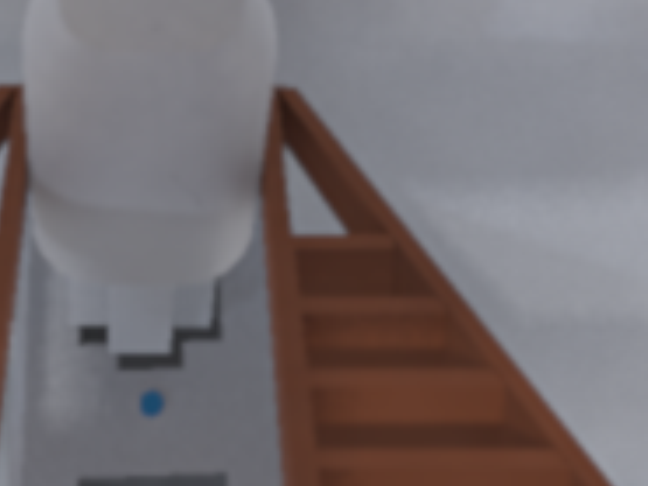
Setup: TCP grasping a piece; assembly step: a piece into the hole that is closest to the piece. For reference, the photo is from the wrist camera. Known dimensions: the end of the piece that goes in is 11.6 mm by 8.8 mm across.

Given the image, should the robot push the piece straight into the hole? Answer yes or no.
No. Tilt the piece's back end 3° farther from the camera, pivoting on its tip. Twist it 2° counterclockwise, as seen from its back end. Shift the piece 0.8 mm right. Then push it straight in.
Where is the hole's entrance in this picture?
[149, 301]
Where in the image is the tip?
[140, 287]
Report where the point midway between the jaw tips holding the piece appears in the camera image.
[146, 107]
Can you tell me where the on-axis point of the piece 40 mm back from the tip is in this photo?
[150, 42]
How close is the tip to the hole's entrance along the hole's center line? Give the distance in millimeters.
2.5 mm
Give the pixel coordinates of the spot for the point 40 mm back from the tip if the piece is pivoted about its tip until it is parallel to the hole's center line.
[148, 19]
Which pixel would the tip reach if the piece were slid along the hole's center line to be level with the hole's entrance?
[140, 300]
